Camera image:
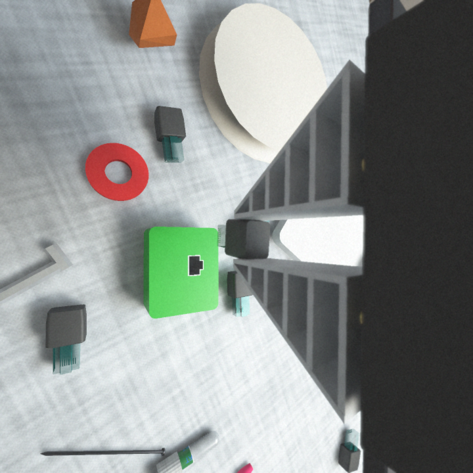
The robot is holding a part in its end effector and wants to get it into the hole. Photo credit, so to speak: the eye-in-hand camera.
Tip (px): (222, 235)
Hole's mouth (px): (194, 265)
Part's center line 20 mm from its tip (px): (242, 238)
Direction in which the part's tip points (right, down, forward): [-0.50, -0.07, 0.86]
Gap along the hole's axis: 26.9 mm
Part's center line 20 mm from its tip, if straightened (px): (240, 234)
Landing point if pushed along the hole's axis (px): (204, 236)
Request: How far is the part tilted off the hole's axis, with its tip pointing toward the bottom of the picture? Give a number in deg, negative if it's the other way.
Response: -4.2
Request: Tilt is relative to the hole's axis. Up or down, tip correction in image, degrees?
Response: Down 4.2°
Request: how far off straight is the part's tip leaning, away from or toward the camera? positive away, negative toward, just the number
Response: -2.4°
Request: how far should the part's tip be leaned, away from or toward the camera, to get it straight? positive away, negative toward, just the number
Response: +2.4°
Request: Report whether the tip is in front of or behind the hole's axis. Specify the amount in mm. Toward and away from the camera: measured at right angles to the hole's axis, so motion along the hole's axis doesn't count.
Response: 4.6 mm behind
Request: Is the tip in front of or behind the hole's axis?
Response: Behind
